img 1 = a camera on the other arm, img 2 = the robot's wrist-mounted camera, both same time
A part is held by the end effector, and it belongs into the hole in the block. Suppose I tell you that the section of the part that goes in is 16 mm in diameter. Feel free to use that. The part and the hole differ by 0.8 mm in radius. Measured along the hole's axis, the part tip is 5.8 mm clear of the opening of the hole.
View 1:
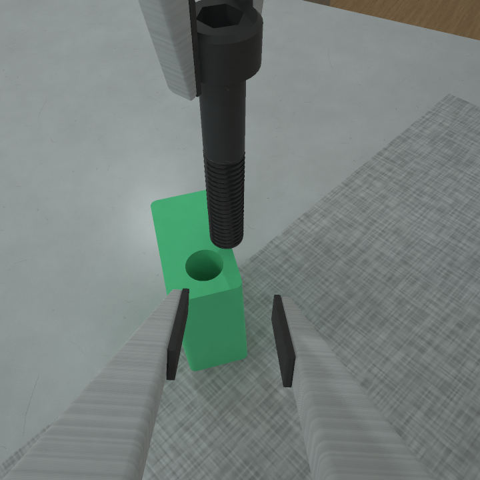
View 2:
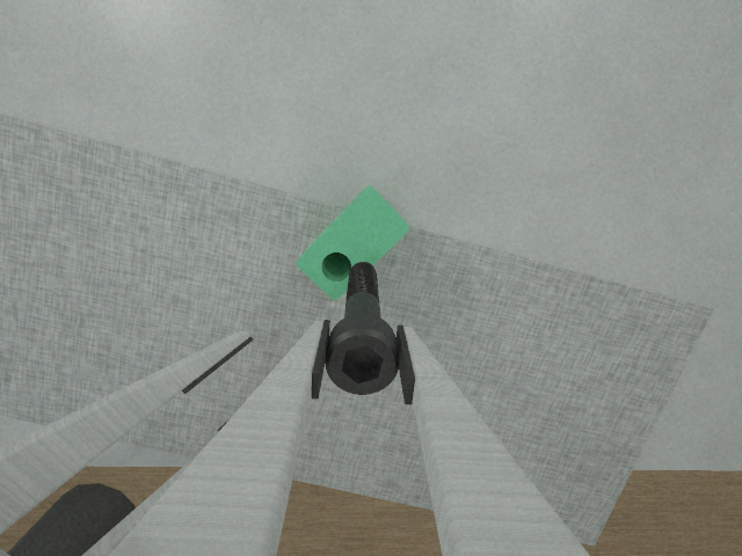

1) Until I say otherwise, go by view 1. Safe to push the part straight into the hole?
Not yet. Swing the part's tail end 2.6° to the left, pivoting on its tip. Shift the part 12.0 mm to the left and 10.2 mm toward the viewer. Then slide it straight in.
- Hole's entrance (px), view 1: x=204, y=265
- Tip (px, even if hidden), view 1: x=226, y=236
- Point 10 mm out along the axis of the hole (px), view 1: x=201, y=251
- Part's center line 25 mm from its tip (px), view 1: x=225, y=199
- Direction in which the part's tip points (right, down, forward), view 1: [0.00, 0.60, 0.80]
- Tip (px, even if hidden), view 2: x=362, y=274
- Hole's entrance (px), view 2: x=336, y=267
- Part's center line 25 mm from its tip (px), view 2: x=362, y=288
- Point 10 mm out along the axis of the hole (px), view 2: x=335, y=271
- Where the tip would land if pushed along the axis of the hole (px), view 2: x=363, y=272
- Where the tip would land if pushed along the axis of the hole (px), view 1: x=227, y=243
